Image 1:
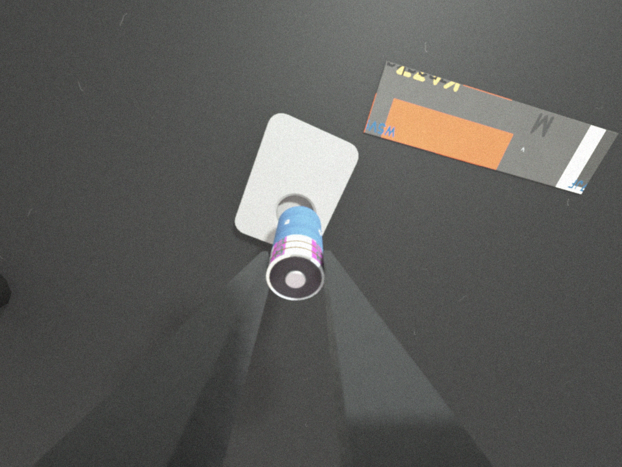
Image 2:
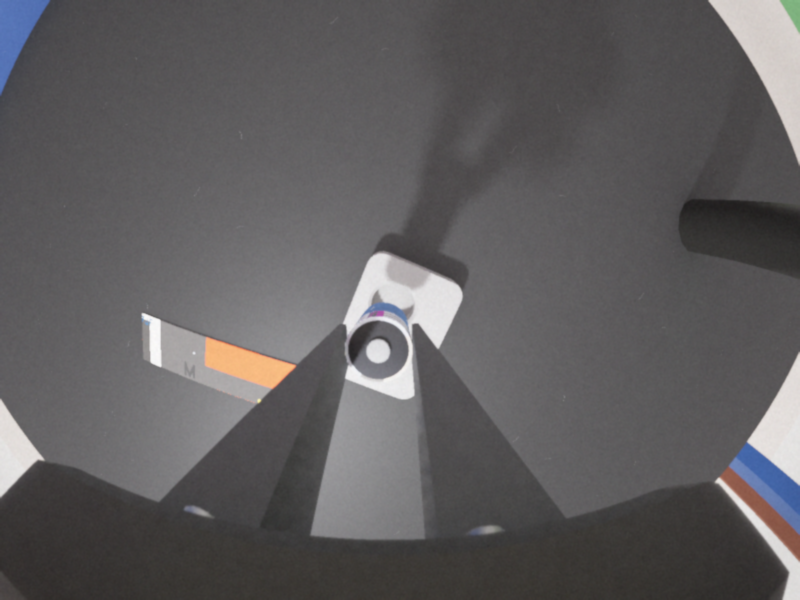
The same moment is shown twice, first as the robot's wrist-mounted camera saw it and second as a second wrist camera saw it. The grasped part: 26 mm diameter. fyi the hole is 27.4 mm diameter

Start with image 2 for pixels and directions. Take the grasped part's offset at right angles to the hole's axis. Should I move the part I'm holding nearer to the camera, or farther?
I should move it nearer.
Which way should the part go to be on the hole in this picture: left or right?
right
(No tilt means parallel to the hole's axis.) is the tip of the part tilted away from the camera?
yes
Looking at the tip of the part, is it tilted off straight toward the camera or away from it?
Away
